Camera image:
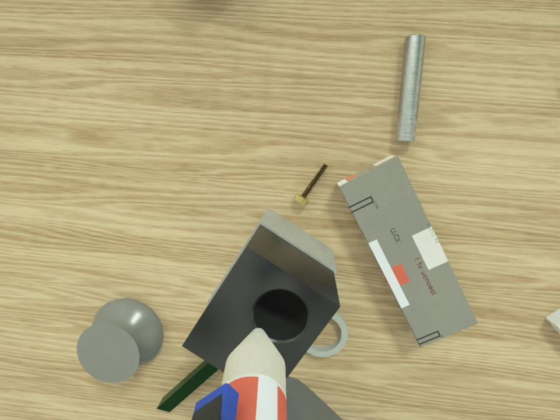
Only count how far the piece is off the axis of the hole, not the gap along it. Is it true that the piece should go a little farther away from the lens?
No
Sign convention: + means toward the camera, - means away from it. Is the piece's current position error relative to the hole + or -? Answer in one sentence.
The error is -.
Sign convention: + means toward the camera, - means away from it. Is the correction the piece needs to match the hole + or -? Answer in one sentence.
The correction is +.
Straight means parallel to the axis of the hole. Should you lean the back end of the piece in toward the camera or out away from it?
toward
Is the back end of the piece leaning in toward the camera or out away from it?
away
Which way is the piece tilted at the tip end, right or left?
Left
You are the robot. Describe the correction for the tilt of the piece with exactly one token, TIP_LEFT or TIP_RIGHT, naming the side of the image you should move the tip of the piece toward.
TIP_RIGHT
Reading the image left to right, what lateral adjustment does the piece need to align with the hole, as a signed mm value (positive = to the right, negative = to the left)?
+7.9 mm
